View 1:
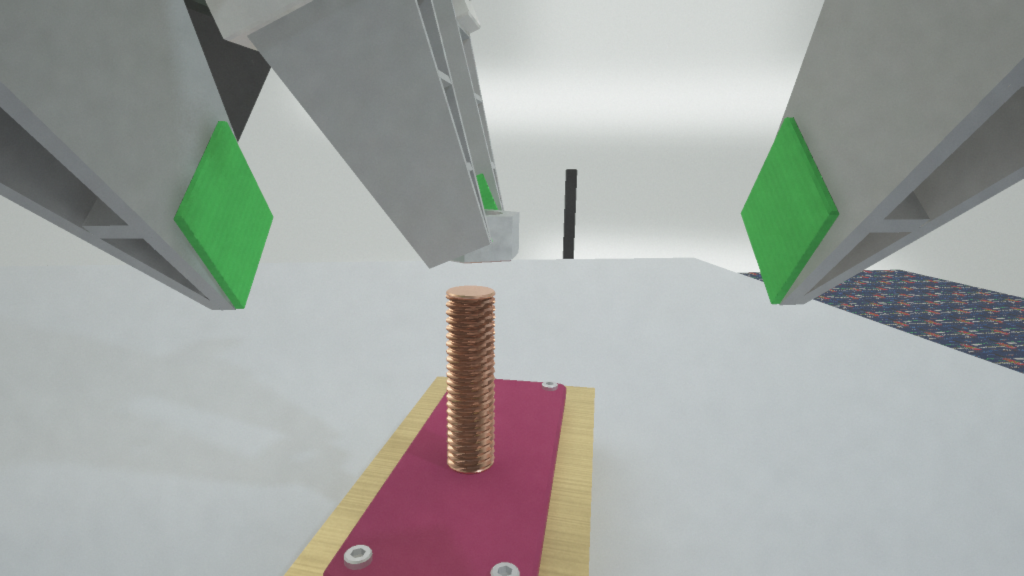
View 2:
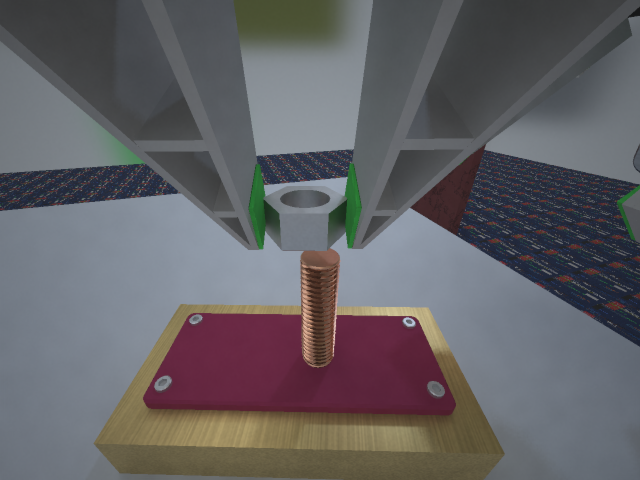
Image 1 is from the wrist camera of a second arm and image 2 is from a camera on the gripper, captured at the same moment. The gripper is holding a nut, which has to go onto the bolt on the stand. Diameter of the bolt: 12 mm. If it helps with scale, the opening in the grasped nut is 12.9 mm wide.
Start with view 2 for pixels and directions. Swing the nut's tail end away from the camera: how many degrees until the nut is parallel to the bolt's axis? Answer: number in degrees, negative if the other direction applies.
0
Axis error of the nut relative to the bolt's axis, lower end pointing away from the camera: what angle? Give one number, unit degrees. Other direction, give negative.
0
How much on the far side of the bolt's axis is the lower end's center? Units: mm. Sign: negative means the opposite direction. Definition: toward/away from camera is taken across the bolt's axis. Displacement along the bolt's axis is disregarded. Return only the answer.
0.2
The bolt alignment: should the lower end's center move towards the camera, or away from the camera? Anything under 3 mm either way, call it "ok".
ok
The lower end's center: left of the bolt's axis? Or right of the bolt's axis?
left
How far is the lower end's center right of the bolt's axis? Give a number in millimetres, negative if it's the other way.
-4.2
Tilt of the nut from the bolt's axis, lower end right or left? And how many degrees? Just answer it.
0°
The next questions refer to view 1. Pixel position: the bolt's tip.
[470, 290]
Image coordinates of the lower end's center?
[475, 255]
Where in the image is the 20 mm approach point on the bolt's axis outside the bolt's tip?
[470, 204]
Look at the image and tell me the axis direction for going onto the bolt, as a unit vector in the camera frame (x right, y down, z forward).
[-0.02, 0.98, 0.22]
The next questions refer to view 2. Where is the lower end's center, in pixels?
[305, 232]
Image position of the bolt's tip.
[320, 256]
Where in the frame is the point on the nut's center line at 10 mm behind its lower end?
[305, 198]
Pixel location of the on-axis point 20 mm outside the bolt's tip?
[321, 189]
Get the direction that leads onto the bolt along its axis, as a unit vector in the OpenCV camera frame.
[0.00, 0.86, 0.50]
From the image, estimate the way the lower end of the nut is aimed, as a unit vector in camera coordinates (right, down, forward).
[0.00, 0.86, 0.50]
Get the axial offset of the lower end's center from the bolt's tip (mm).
7.5 mm
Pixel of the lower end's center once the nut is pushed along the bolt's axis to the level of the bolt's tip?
[305, 255]
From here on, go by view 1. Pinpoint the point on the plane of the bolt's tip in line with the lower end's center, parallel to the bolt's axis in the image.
[475, 286]
